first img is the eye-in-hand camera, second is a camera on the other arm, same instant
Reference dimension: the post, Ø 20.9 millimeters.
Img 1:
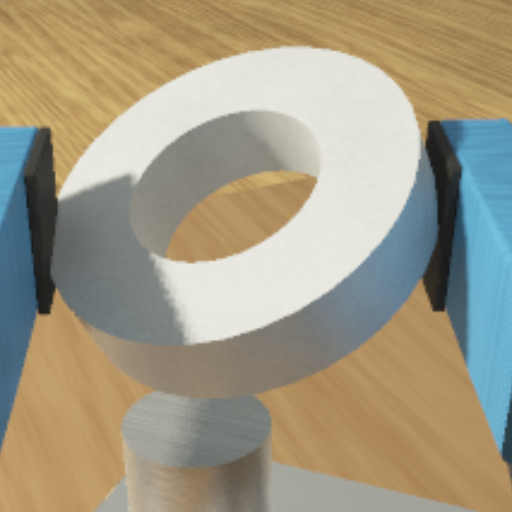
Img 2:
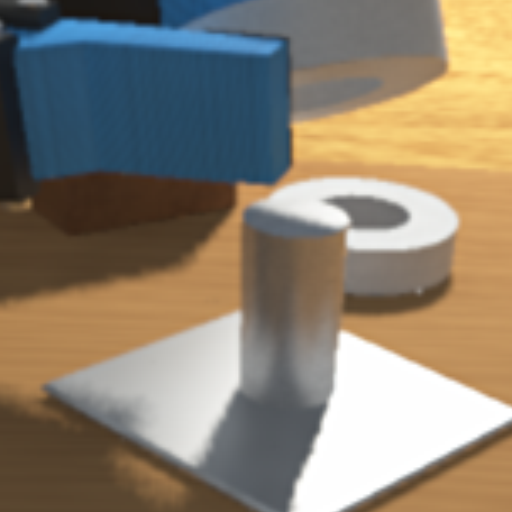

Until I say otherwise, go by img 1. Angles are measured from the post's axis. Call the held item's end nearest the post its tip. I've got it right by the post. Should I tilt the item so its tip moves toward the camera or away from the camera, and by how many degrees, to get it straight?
Tip toward the camera, 21.8°
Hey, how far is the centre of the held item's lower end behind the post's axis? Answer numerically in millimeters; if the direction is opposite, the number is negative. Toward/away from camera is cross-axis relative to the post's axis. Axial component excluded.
5.1
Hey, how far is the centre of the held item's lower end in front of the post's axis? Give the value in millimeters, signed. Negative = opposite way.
-5.1
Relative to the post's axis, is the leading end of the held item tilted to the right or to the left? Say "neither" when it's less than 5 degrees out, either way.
right
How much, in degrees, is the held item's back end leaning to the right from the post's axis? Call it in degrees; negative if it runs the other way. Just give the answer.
-19.0
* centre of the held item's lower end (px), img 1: (253, 242)
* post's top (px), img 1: (196, 422)
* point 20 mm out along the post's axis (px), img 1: (188, 294)
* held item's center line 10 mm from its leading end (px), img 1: (226, 191)
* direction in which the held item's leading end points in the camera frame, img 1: [0.39, 0.60, 0.70]
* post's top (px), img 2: (295, 217)
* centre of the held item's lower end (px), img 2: (313, 97)
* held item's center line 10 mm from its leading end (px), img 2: (302, 34)
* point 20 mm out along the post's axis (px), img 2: (300, 108)
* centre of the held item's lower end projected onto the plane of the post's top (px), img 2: (306, 237)
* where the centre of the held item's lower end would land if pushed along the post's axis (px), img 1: (257, 400)
